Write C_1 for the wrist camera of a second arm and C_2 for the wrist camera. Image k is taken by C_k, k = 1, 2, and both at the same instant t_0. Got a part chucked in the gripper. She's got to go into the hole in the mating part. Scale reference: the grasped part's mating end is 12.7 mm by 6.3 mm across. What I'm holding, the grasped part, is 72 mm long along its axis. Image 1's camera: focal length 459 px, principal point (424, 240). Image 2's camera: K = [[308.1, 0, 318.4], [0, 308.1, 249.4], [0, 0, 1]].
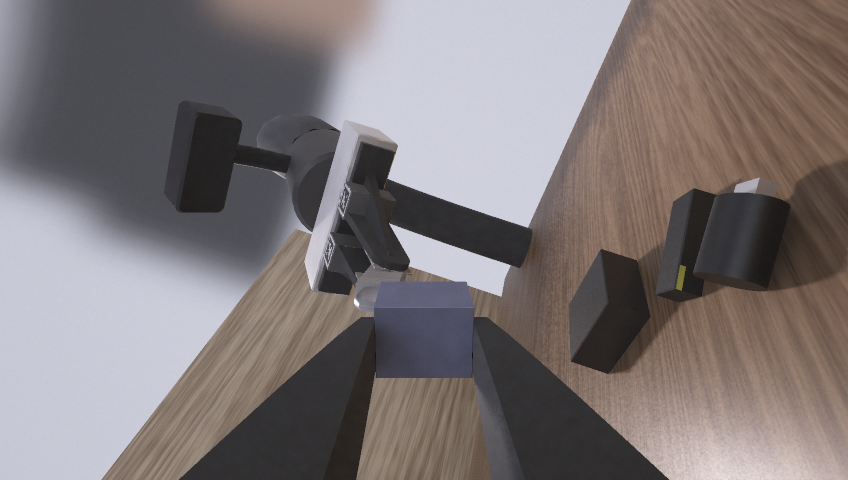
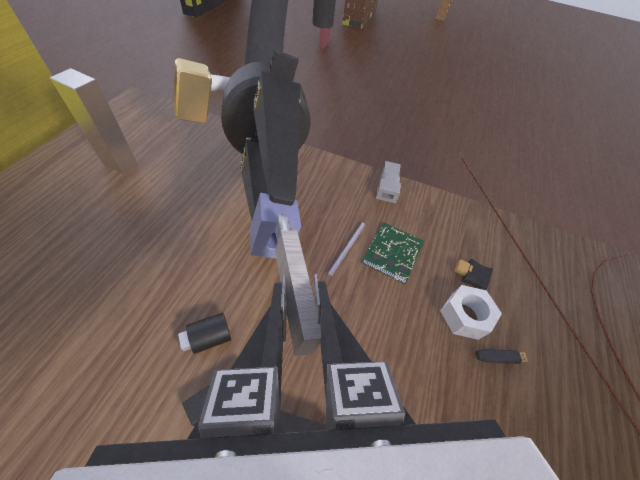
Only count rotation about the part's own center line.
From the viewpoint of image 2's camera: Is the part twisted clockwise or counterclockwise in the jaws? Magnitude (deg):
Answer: clockwise, 15°
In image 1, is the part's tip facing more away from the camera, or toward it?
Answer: toward
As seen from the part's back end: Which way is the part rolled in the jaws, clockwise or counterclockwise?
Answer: clockwise
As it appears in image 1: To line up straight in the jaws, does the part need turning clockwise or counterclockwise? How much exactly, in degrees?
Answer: clockwise, 15°
